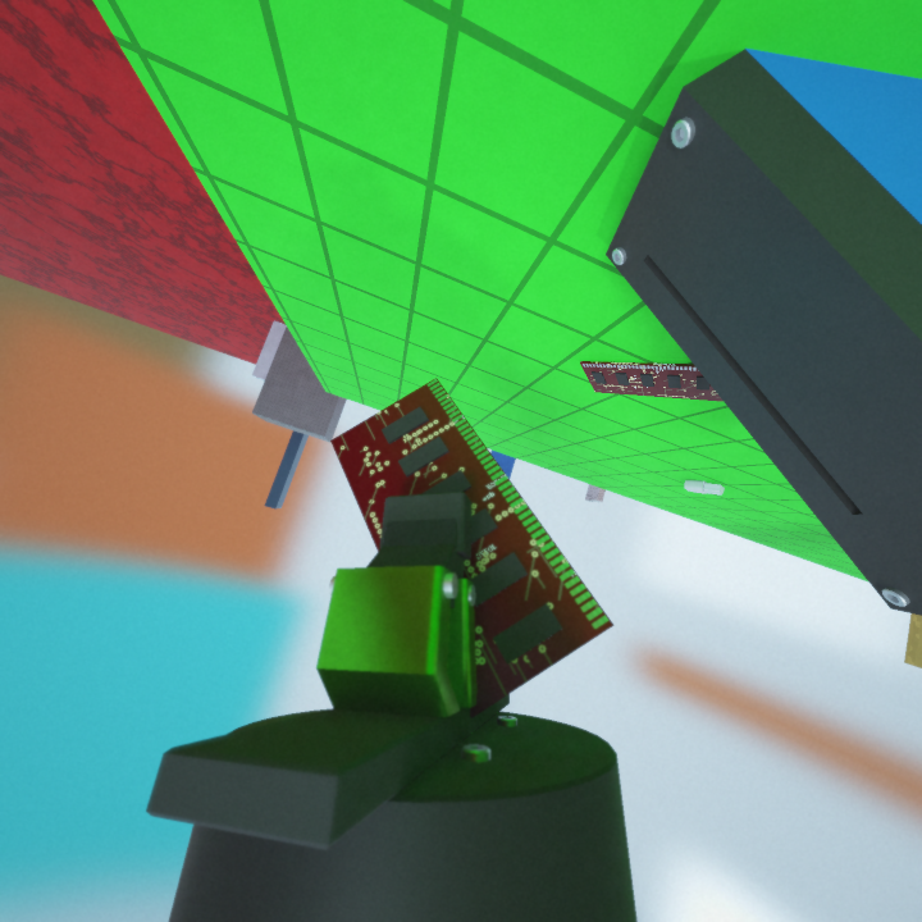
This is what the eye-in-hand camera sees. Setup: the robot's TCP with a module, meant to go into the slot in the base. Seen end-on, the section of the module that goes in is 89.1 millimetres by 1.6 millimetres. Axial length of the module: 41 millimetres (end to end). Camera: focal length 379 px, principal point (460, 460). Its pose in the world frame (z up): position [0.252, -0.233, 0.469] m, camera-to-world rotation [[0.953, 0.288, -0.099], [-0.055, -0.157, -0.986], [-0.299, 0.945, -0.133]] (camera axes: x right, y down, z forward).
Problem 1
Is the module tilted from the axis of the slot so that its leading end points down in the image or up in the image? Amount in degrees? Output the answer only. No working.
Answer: down, 1 deg
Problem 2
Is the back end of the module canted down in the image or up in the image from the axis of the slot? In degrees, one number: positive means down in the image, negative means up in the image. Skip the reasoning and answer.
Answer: -1
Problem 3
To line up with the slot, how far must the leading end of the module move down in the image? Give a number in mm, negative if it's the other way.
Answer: +12.6
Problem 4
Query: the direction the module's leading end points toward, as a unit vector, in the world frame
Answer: [0.66, -0.02, -0.75]
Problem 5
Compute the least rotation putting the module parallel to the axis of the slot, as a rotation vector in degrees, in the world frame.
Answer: [1, 1, 1]
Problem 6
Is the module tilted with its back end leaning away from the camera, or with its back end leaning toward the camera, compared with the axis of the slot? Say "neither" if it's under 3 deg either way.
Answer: neither
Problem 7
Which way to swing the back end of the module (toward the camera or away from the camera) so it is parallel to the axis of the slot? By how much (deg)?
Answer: away, 1 deg
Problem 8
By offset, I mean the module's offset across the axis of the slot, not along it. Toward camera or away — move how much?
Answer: 0.8 mm toward the camera.
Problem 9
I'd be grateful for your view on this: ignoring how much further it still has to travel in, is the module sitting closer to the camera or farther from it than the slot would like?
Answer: farther
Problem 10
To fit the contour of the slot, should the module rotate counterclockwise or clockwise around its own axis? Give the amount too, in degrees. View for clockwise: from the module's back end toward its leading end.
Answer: clockwise, 21 deg
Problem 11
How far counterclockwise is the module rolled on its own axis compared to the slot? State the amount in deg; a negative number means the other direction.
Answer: +21
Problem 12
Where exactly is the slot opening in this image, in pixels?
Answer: (744, 377)
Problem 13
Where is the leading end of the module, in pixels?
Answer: (506, 476)
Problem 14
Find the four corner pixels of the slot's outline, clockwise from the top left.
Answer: (649, 256), (860, 511), (849, 511), (645, 263)
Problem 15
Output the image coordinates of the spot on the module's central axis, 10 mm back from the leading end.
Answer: (476, 494)
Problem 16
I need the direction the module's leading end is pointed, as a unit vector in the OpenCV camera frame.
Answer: [0.85, -0.52, 0.05]
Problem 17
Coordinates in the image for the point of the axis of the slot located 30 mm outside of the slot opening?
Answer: (656, 434)
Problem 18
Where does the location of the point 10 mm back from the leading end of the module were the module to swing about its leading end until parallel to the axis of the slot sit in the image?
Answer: (477, 495)
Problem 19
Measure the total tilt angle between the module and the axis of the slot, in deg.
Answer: 1 deg
